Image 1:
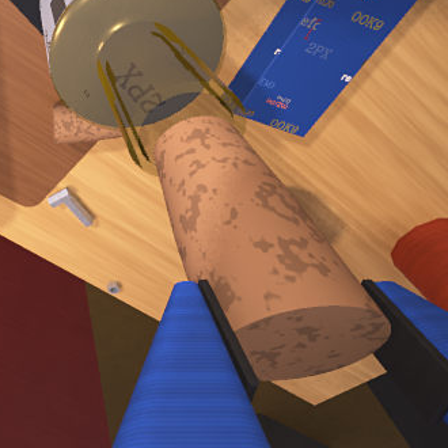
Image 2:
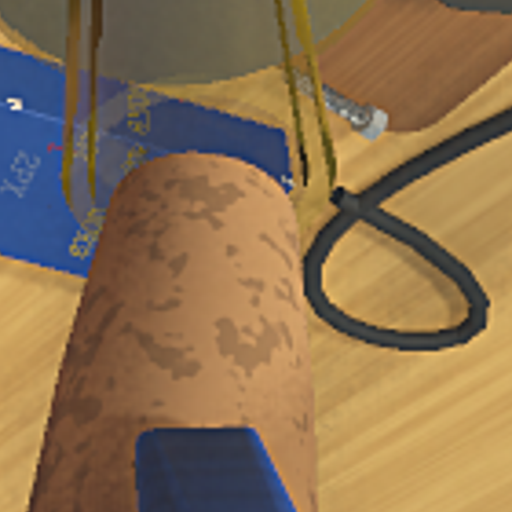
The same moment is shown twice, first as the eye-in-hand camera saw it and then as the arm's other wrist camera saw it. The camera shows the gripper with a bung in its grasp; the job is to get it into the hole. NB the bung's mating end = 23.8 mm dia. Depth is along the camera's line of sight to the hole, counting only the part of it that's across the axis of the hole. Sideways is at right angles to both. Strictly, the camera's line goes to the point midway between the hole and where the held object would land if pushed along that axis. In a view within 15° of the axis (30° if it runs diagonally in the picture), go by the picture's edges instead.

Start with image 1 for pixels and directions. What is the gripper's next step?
Swing the bung's back end 4.2° to the right and 5.8° nearer to the camera, pivoting on its leading end. Then slide it straight in.
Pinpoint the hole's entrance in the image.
(185, 133)
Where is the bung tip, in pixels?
(195, 148)
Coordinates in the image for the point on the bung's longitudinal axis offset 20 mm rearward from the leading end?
(230, 215)
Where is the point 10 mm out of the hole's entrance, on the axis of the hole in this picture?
(201, 157)
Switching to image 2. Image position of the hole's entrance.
(197, 178)
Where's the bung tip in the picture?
(201, 220)
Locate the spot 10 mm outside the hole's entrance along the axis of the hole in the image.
(202, 246)
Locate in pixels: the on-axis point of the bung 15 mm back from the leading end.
(190, 333)
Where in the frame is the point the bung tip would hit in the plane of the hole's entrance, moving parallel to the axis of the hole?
(198, 178)
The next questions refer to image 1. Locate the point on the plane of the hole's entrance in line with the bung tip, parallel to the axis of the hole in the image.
(185, 133)
